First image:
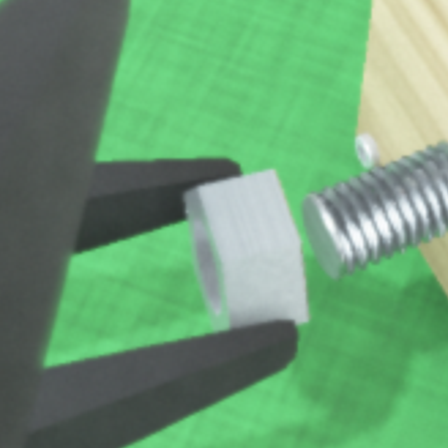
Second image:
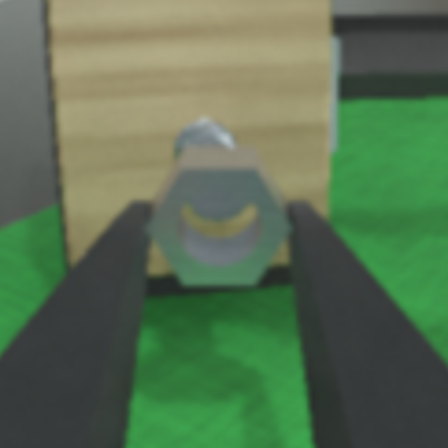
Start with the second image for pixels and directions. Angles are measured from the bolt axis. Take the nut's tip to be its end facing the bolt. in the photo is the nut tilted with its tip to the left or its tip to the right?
right
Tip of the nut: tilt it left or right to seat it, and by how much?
Left by 8°
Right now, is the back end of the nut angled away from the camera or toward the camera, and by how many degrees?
Toward the camera, 3 degrees
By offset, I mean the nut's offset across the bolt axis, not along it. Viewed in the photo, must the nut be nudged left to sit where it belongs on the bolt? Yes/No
No
